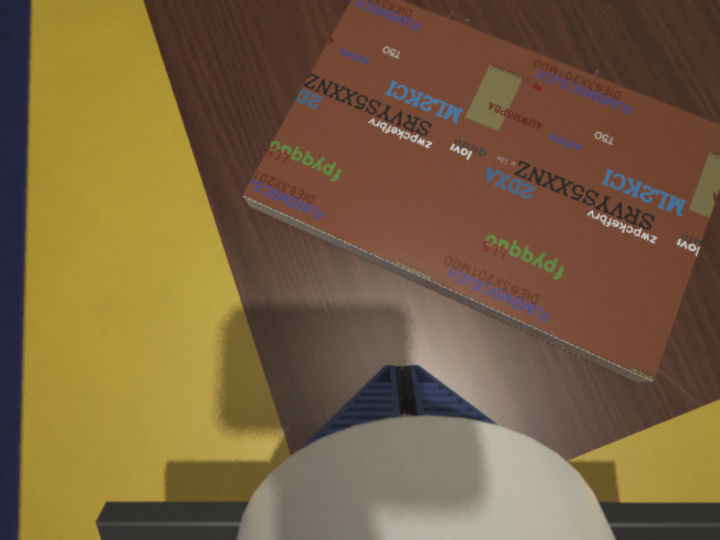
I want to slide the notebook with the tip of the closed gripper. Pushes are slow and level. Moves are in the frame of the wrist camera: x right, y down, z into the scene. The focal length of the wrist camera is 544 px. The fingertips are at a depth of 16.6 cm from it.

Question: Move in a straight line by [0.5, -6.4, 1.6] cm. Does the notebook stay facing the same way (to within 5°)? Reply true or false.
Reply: false

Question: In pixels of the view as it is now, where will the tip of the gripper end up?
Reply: [412, 171]

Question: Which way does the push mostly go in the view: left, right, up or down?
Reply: up
